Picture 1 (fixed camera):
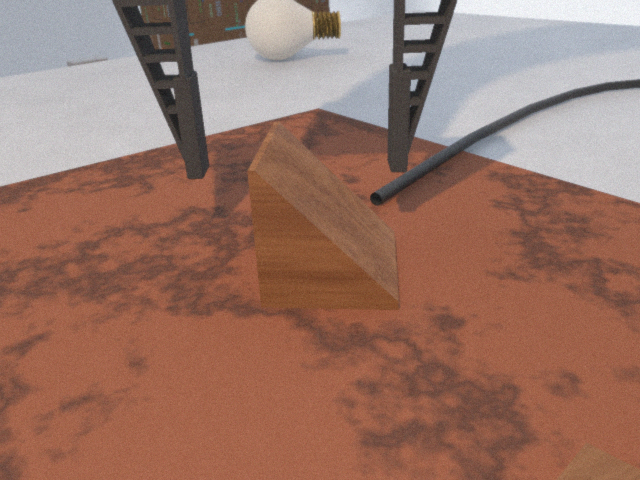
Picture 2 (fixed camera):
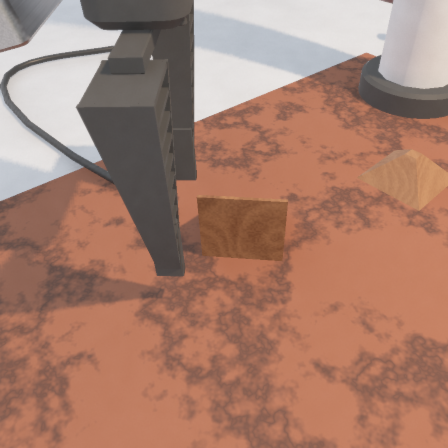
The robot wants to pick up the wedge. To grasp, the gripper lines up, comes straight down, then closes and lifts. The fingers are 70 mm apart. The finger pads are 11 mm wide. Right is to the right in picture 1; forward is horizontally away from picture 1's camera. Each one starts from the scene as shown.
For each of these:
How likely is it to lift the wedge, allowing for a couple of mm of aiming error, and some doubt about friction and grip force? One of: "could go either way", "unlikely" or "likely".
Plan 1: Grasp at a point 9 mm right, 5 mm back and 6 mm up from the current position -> unlikely
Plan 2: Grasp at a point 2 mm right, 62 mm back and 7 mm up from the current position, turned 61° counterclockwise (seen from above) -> unlikely
